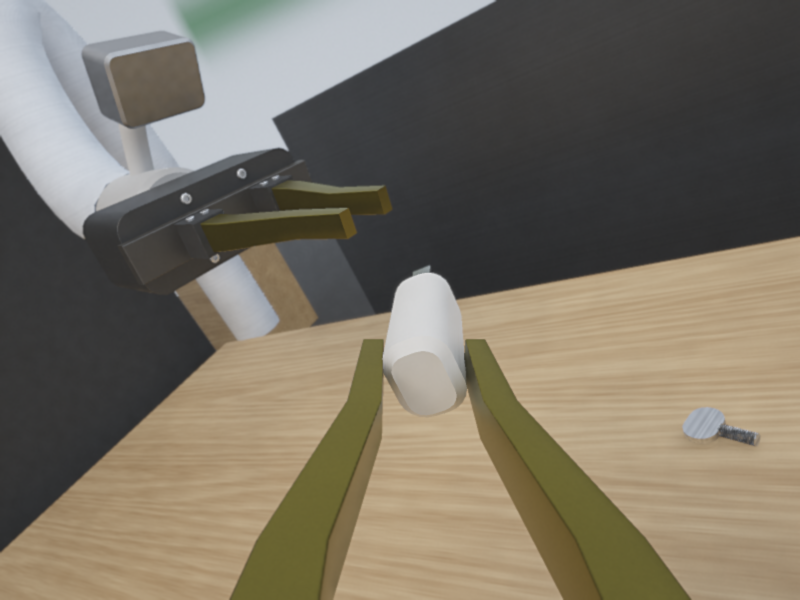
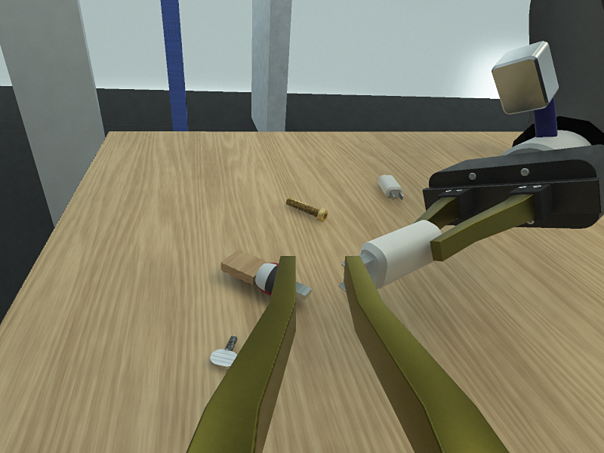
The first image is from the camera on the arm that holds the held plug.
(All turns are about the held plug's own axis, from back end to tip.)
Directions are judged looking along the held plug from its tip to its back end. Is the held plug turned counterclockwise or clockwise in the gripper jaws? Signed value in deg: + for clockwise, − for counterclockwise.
25
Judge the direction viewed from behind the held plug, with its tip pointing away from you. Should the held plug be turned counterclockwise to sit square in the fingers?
No
